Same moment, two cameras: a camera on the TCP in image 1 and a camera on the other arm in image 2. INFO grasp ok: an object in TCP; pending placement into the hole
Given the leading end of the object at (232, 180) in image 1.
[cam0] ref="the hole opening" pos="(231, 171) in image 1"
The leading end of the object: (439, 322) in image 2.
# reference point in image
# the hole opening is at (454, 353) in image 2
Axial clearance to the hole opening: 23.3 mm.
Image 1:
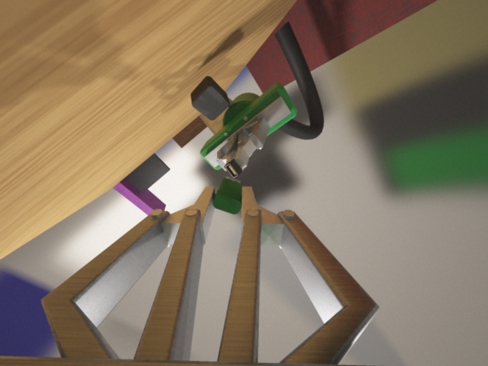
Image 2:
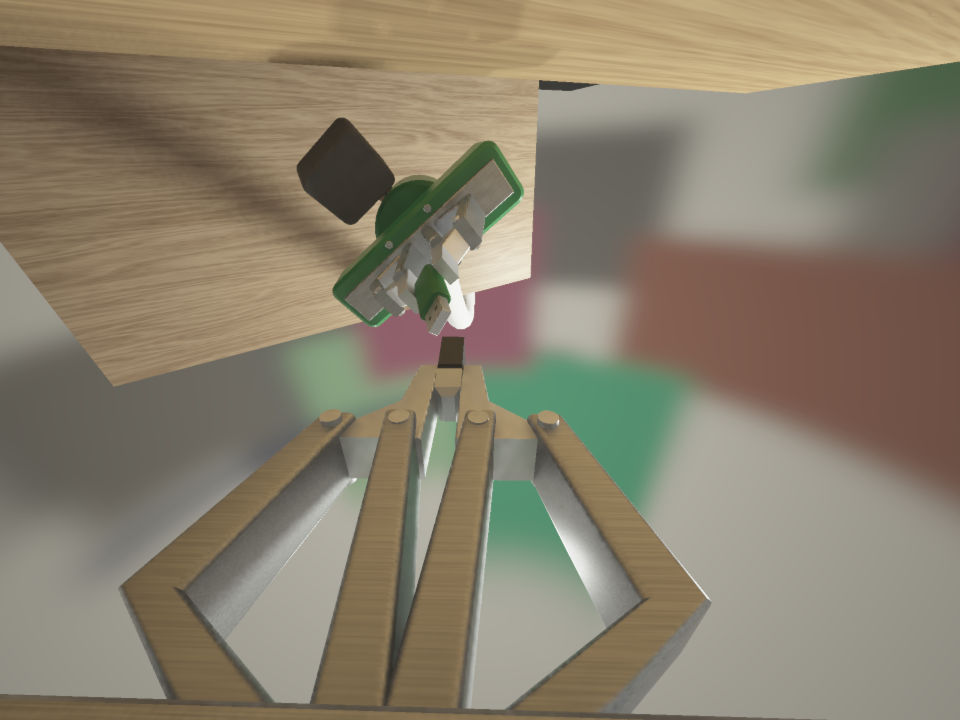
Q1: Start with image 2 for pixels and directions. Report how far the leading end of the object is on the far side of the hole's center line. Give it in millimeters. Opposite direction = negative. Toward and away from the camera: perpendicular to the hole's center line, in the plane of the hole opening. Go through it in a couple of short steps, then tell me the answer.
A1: Image 2: tip at (439, 322), hole at (454, 353)
Image 1: tip at (232, 180), hole at (231, 171)
Let g be the gap along the axis, d the offset away from image 2's camera, and s the offset to the right in image 2
s ≈ -6.8 mm
In image 2 it looks 11.8 mm out along the axis: 0.66 g - 0.75 d - 0.03 s = 11.8
In image 1 it looks 5.5 mm across the axis (right is positive): 1.0 d - 0.08 s = 5.5
Solving: g = 23.2 mm, d = 5.0 mm
Final answer: +5.0
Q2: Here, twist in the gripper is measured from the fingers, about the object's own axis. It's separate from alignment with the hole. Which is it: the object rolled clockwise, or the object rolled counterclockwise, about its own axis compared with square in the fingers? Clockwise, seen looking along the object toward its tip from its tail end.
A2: clockwise
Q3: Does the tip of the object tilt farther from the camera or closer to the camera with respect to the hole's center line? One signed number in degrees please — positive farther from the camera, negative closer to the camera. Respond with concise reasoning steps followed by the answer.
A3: Tip at (439, 322)
30 mm back along its center line: (430, 289)
If it were straight, that would be at (446, 284)
The difference has a component of 5.5 px farther from the camera
At about 1.9 px/mm, that's 5.5 / 1.9 = 2.9 mm
Its tail end leans asin(2.9 / 30) = 6° that way, so its tip points closer to the camera
Final answer: -6
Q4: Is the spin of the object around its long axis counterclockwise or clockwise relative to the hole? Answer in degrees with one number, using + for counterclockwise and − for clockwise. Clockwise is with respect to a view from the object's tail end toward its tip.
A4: +33
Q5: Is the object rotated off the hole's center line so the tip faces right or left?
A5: right
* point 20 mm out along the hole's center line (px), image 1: (224, 179)
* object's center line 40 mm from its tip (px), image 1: (227, 204)
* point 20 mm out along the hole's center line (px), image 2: (457, 319)
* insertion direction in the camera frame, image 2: [-0.02, 0.67, -0.74]
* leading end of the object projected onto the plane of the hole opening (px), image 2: (433, 362)
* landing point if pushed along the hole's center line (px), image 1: (240, 170)
